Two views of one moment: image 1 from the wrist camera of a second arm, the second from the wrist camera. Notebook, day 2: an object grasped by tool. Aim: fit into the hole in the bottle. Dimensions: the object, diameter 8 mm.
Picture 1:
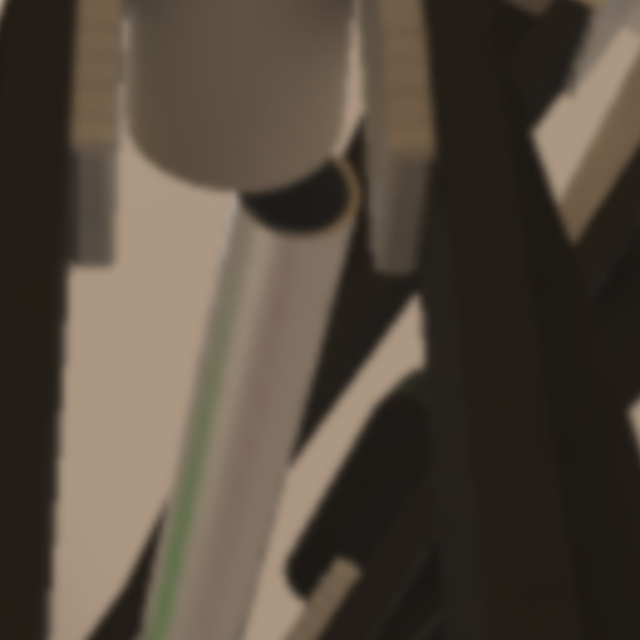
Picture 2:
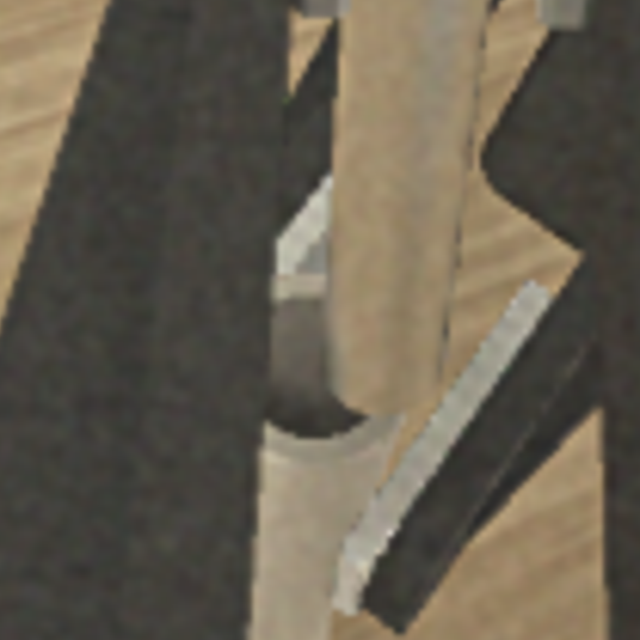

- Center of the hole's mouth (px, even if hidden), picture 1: (234, 116)
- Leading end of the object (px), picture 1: (296, 187)
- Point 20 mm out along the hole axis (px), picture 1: (223, 336)
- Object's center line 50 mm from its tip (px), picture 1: (200, 600)
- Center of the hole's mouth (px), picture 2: (311, 365)
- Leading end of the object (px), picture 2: (382, 355)
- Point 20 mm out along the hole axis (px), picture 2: (366, 198)
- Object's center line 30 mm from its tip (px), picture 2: (407, 95)
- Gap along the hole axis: 5.7 mm
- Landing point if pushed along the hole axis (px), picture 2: (366, 400)
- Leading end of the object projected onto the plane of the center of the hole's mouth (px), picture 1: (301, 121)

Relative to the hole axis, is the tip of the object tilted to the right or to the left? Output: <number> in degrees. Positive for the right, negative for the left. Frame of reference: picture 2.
7

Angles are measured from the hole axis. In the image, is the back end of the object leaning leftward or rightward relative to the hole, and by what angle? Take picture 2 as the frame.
Leftward, 7°

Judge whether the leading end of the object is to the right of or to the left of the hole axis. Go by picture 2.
Right

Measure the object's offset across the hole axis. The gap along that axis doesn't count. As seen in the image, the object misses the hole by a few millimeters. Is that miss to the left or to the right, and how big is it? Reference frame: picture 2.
To the right, 4.1 mm

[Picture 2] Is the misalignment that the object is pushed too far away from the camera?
No

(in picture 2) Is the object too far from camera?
No

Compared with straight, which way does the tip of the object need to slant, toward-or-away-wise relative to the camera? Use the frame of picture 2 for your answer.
Toward the camera
